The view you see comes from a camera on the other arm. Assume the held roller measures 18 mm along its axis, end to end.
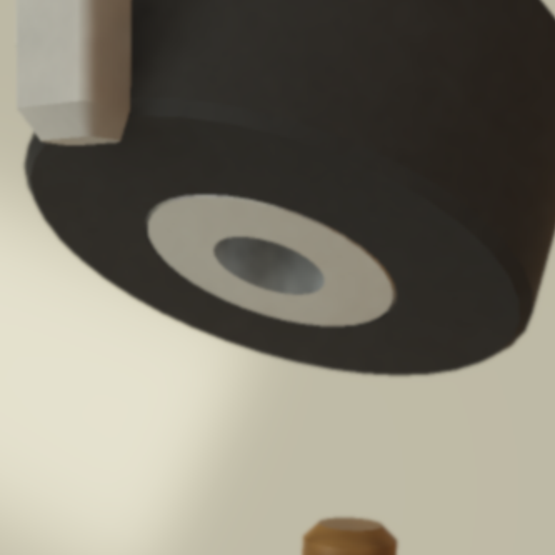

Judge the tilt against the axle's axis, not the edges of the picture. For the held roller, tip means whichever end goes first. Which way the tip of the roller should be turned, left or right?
It should be turned to the right.
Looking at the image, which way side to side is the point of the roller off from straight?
Left
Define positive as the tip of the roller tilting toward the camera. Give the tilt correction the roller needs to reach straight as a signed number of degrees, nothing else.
-24
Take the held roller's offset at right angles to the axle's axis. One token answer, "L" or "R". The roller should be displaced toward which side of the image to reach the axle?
R
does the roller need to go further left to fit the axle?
no
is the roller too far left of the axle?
yes
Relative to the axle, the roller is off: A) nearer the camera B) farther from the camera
B
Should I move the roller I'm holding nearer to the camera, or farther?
I should move it nearer.
